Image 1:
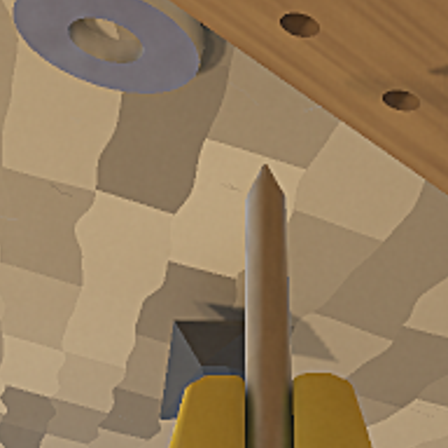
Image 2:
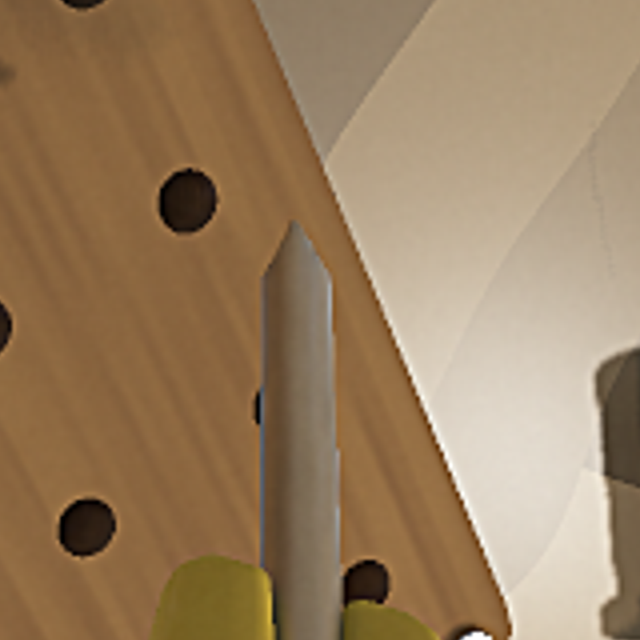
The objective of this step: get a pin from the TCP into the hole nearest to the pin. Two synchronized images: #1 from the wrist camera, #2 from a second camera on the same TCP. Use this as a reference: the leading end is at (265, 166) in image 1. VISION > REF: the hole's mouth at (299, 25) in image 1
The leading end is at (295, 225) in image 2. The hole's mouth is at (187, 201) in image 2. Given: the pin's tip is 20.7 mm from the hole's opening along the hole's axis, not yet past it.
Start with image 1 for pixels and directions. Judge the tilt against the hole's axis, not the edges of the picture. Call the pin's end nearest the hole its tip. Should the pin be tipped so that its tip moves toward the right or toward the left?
Its tip should move toward the right.
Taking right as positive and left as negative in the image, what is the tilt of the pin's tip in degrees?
-9°
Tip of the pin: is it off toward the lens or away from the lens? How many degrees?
Away from the lens, 32°
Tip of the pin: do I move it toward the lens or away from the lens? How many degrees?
Toward the lens, 32°
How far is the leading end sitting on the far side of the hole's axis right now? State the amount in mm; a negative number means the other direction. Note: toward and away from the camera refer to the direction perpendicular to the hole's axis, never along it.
1.8
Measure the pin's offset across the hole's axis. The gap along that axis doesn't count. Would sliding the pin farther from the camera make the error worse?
Yes
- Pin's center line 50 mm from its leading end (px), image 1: (269, 430)
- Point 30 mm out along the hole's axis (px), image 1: (248, 223)
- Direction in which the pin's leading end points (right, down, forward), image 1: [0.04, -0.73, 0.68]
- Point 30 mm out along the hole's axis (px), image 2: (339, 270)
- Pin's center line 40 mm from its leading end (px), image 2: (300, 568)
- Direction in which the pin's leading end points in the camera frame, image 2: [0.04, -0.73, 0.68]
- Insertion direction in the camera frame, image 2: [-0.37, -0.38, 0.85]
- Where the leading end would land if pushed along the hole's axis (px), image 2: (194, 181)
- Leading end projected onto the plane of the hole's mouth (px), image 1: (299, 32)
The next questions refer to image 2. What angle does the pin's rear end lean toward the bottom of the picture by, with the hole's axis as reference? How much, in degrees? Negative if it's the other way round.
31
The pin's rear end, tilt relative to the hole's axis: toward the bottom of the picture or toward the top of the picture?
Down
